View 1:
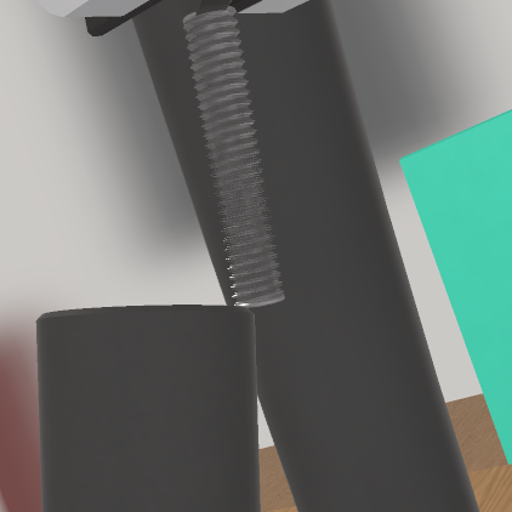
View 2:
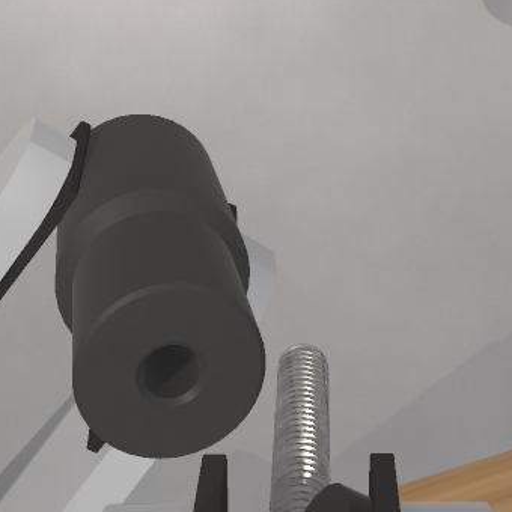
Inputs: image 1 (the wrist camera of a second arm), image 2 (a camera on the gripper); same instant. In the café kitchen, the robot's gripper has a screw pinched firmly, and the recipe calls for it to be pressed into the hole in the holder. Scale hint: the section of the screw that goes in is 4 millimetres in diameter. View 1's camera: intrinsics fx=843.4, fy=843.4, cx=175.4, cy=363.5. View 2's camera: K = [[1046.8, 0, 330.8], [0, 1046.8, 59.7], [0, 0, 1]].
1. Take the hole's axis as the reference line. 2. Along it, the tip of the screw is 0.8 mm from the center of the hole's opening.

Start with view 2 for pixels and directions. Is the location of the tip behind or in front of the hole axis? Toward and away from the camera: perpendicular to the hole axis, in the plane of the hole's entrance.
behind
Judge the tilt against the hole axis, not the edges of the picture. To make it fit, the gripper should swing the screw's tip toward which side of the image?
Left
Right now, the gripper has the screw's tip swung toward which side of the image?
Right
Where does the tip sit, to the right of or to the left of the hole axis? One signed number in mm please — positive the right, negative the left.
+10
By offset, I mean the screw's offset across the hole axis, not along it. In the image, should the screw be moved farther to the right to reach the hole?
No
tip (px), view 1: (259,303)
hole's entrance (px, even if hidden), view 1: (145,312)
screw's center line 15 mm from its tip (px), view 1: (224,100)
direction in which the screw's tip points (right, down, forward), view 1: [0.19, 0.97, 0.16]
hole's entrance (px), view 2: (171,374)
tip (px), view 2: (303,365)
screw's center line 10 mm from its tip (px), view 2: (301,443)
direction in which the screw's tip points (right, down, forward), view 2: [-0.01, -0.26, 0.97]
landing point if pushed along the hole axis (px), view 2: (301,360)
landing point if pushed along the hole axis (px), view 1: (260,313)
